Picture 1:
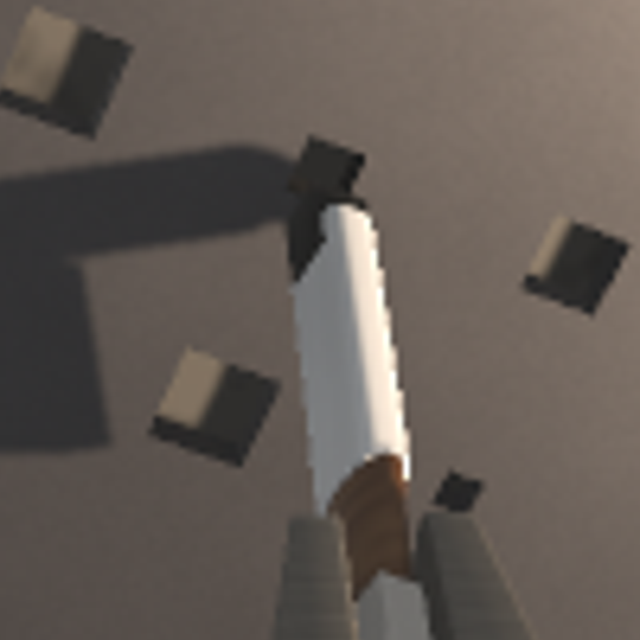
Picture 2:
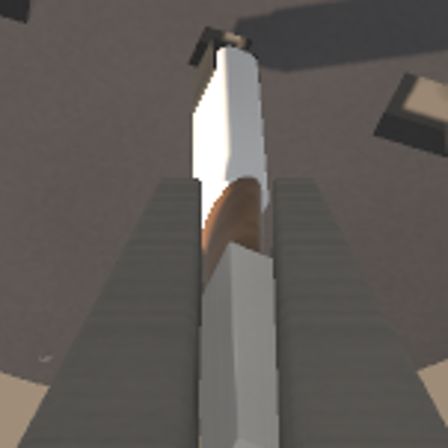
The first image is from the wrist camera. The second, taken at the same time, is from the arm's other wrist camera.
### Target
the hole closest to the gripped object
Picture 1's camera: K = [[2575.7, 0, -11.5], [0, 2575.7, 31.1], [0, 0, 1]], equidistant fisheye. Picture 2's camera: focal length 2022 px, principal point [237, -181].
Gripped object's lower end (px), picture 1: [324, 203]
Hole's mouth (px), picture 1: [325, 172]
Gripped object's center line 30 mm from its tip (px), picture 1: [366, 510]
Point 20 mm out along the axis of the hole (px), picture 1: [361, 293]
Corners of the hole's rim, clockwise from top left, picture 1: [309, 134], [367, 156], [341, 210], [284, 189]
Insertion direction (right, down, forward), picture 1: [0.01, -0.32, 0.95]
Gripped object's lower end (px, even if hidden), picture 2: [224, 62]
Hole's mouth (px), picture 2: [220, 52]
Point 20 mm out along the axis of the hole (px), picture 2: [222, 209]
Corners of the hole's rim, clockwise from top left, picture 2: [205, 25], [253, 40], [234, 78], [187, 64]
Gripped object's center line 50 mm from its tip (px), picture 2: [238, 384]
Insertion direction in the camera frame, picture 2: [-0.01, -0.50, 0.87]
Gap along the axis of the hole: 3 mm
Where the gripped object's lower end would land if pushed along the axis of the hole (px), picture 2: [224, 42]
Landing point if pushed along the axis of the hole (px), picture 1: [320, 187]
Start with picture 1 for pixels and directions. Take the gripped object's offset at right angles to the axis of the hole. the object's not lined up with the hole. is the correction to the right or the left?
to the right
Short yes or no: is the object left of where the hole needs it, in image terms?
Yes
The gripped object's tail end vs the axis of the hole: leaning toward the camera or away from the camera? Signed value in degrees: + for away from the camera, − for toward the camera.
13.6
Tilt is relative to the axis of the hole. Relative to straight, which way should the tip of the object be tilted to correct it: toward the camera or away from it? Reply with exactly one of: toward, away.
away
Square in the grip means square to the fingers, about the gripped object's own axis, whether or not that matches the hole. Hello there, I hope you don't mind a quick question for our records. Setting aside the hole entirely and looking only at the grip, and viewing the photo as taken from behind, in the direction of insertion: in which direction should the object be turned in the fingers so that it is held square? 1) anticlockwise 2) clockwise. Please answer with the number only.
1
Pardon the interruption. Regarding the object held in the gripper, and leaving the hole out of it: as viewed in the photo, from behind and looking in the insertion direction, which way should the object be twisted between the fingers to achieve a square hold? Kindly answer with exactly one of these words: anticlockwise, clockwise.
anticlockwise
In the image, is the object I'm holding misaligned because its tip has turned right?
Yes
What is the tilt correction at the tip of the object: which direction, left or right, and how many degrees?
Left, 4.8°
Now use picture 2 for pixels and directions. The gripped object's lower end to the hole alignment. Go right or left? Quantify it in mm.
0 mm
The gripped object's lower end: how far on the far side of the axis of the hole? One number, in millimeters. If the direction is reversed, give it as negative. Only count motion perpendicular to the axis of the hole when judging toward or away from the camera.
-1
